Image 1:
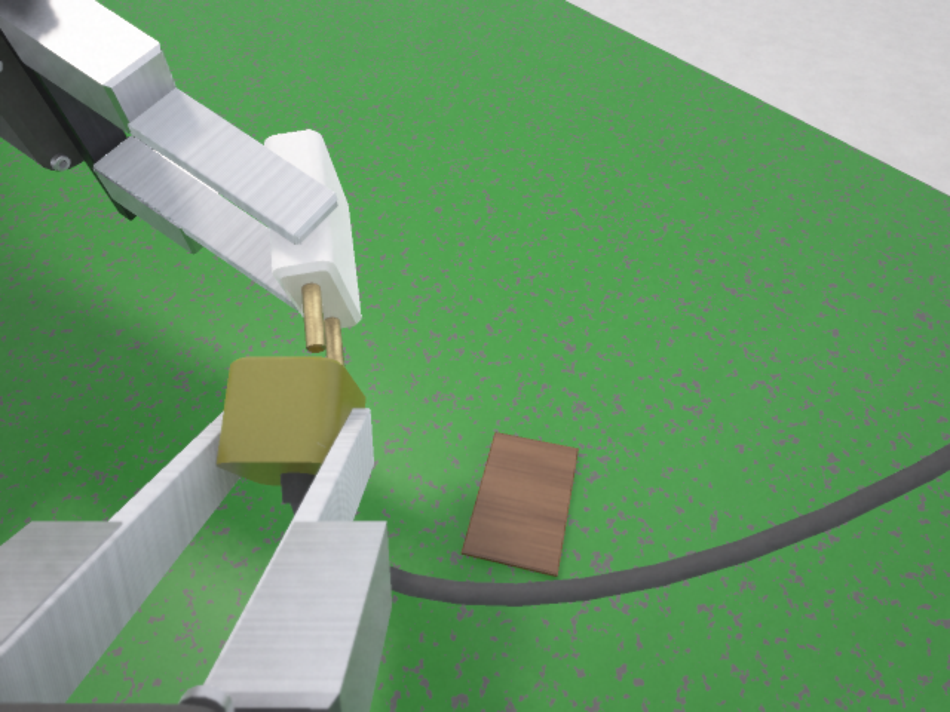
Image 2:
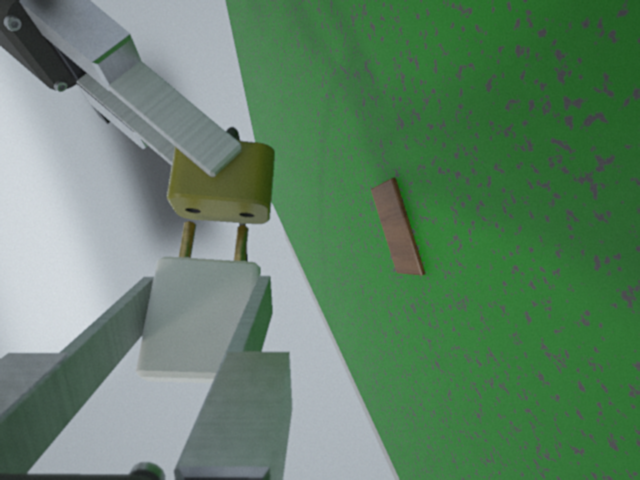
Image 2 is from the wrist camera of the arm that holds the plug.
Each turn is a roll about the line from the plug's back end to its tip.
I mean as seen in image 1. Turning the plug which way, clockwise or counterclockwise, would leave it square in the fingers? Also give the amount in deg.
clockwise, 10°
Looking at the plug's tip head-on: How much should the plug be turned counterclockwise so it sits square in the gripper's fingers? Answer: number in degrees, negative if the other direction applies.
-10
